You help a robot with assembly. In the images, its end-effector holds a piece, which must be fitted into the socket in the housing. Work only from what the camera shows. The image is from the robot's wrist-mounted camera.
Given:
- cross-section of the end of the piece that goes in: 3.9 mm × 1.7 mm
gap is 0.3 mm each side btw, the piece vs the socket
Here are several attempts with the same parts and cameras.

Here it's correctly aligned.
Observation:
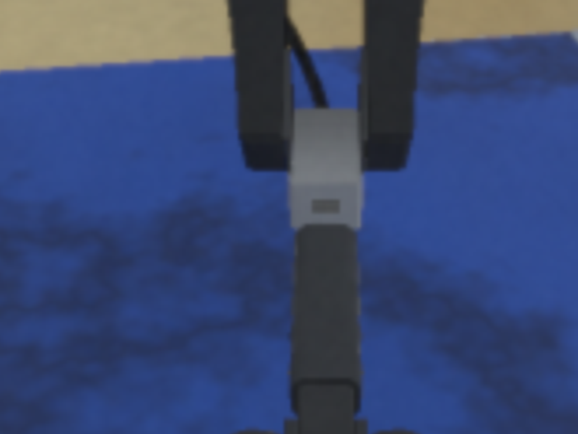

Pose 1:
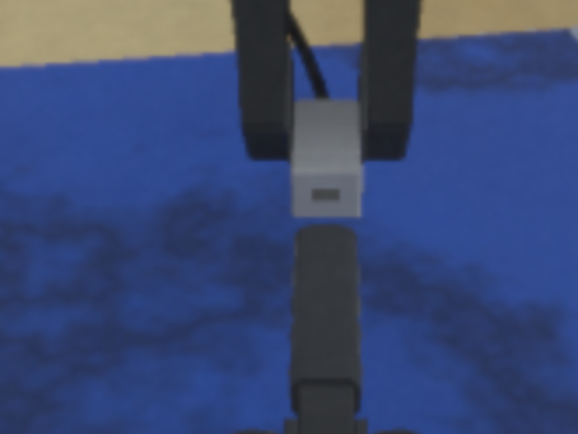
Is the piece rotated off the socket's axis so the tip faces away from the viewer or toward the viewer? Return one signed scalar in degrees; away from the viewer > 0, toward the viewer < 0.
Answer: 0

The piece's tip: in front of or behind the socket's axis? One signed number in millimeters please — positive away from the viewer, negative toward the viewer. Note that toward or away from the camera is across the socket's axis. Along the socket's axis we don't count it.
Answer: -0.1

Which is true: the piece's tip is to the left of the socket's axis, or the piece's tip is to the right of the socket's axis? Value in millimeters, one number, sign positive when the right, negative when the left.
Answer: -0.1

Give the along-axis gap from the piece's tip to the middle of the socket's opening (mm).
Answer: 9.4

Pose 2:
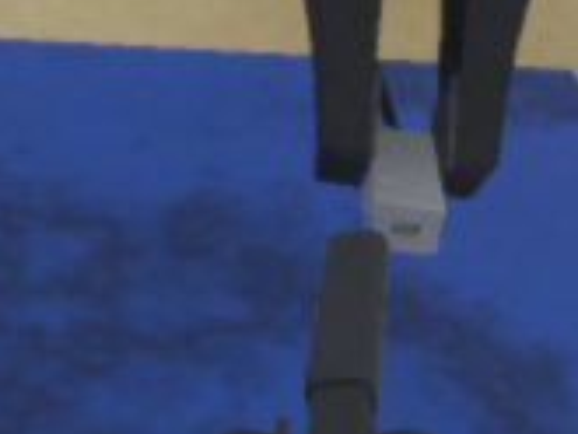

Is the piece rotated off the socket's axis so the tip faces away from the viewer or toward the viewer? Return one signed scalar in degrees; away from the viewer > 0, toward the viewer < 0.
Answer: +2

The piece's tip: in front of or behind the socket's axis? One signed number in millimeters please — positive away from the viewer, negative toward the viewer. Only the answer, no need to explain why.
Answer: -1.6

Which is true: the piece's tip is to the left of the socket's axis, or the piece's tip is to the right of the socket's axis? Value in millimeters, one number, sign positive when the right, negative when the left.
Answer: -6.7

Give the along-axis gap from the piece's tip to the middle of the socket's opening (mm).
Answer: 3.0

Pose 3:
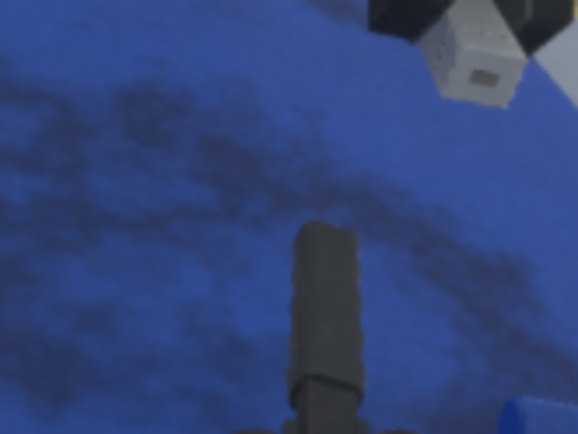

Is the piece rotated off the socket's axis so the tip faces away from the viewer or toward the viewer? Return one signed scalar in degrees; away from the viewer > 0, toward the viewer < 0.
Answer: +4

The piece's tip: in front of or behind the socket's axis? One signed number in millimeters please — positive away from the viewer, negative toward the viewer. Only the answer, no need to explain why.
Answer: +9.1

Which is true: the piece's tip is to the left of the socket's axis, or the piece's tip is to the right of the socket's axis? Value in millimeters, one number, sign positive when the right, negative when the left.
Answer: -29.1

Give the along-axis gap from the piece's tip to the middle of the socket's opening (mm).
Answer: 9.5

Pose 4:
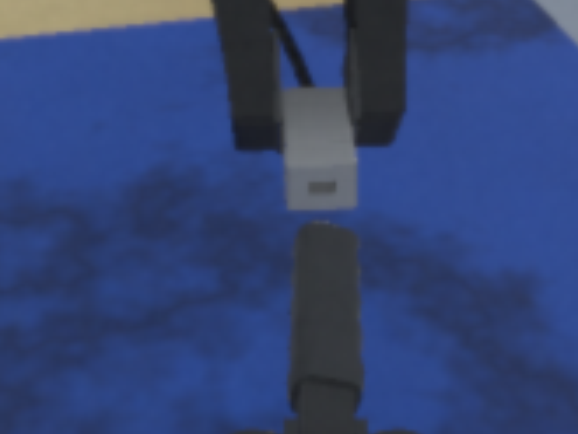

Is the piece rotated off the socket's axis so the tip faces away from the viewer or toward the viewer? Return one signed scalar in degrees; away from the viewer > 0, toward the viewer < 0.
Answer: +3

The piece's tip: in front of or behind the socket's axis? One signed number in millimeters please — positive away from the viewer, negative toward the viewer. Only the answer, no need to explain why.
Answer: +1.2

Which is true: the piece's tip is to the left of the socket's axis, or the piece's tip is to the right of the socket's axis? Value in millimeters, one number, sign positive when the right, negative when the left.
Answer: -0.2

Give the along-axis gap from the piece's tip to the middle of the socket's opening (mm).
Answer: 8.5

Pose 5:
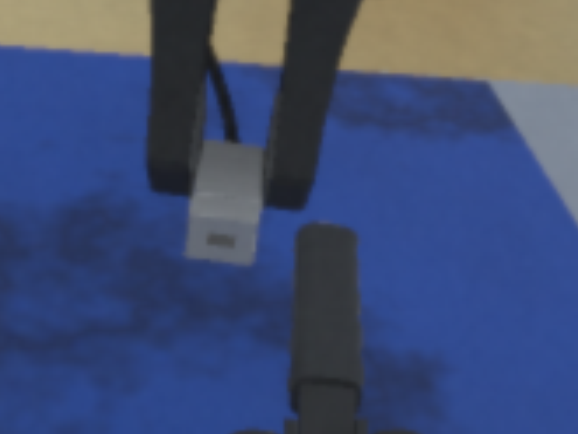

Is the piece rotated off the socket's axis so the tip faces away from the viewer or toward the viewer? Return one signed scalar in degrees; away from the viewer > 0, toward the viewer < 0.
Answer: 0

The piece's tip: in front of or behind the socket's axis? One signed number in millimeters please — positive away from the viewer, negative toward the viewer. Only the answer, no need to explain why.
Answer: -8.4

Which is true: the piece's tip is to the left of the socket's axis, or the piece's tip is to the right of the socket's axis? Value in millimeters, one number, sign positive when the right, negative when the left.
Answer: +15.7

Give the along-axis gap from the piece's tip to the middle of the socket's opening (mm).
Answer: 6.7

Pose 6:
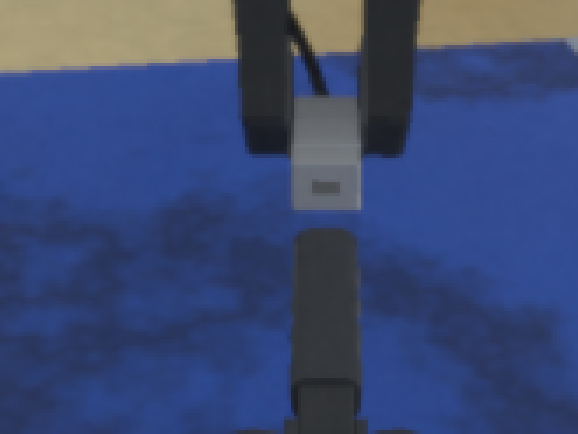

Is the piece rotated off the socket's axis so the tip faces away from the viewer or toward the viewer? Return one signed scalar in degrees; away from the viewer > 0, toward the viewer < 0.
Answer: 0

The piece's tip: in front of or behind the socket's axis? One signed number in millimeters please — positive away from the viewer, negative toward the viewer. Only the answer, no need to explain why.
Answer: +1.2

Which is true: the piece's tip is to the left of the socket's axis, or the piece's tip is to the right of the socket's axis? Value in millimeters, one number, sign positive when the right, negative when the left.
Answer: 0.0

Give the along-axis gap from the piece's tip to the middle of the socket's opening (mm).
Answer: 10.9

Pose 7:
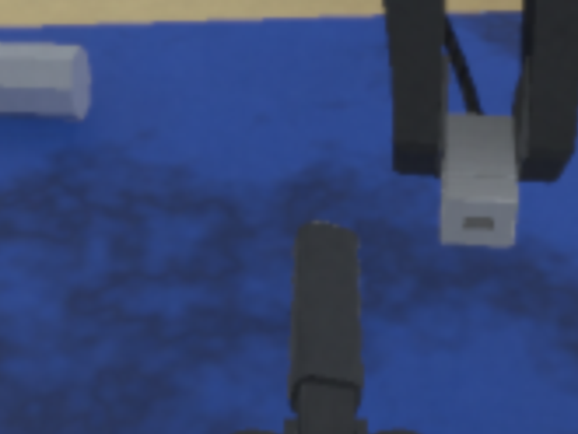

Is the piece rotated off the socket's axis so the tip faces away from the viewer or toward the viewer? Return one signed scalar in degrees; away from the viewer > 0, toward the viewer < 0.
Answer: +4

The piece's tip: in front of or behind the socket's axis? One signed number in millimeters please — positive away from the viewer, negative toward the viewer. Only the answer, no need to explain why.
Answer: +1.0

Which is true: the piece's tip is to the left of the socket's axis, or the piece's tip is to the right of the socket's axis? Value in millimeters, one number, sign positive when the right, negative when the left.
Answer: -22.4

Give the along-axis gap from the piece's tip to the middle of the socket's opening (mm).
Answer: 2.4
